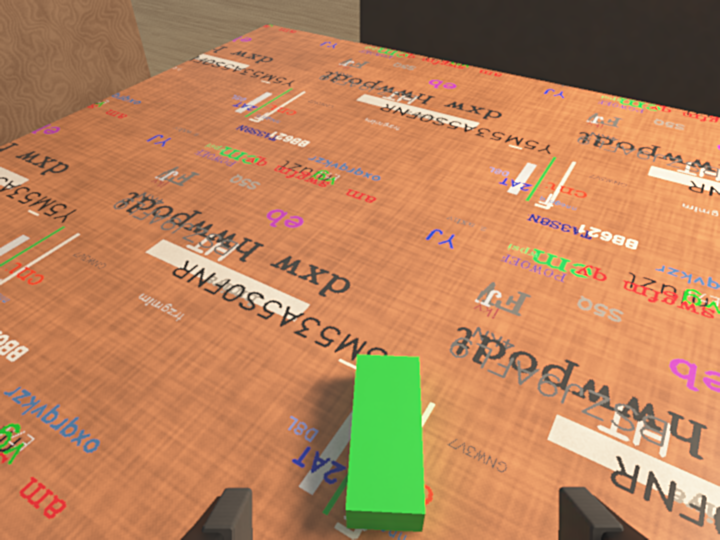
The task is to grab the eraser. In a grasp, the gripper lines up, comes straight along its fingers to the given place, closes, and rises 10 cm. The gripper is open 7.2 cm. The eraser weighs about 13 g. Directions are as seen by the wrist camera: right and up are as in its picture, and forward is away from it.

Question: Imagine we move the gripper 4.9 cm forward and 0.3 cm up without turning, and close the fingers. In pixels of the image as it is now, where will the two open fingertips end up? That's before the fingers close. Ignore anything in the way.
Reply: (283, 439) and (504, 438)

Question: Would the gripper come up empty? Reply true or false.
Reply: false
